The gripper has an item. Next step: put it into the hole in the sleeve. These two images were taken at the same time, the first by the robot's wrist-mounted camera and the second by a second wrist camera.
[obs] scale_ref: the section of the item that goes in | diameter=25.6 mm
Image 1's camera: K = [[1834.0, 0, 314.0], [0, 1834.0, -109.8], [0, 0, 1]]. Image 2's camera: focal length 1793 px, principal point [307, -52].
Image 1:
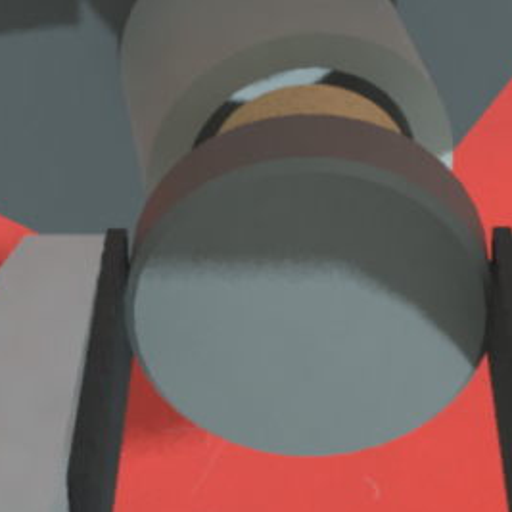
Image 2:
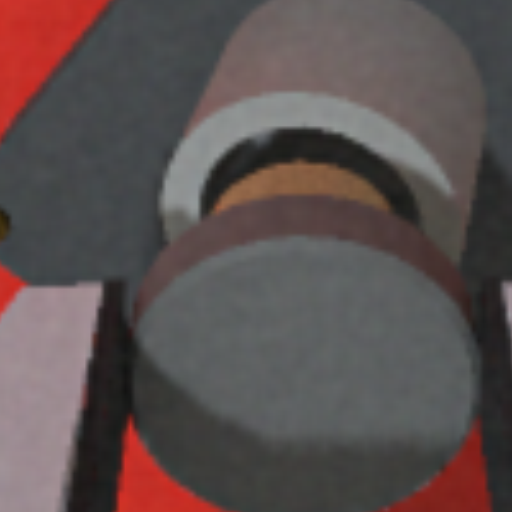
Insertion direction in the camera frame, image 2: [0.19, -0.43, 0.88]
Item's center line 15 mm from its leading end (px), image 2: [302, 329]
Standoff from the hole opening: 2.3 mm
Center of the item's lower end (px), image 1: [309, 171]
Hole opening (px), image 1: [301, 171]
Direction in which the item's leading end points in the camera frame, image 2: [0.00, -0.42, 0.91]
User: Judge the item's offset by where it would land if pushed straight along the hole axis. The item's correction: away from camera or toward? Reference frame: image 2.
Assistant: Toward the camera.
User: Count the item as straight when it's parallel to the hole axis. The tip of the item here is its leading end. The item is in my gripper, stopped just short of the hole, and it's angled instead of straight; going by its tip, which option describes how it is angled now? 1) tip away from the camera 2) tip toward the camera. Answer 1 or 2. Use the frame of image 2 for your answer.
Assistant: 1
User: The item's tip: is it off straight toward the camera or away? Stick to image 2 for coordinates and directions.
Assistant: Away, by 3.7°.
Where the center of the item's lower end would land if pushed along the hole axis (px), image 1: [305, 160]
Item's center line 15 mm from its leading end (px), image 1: [309, 254]
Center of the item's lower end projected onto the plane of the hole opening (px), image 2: [306, 235]
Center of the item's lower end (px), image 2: [302, 246]
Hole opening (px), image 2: [310, 225]
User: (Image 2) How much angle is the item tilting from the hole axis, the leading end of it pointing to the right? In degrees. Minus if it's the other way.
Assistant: -10.6
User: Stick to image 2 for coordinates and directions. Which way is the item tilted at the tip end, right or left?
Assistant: Left
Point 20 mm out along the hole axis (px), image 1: [339, 278]
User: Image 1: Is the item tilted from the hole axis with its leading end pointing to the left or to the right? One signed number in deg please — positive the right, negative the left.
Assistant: 10.9
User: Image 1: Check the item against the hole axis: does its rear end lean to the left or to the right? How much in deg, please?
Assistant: 10.9 degrees left
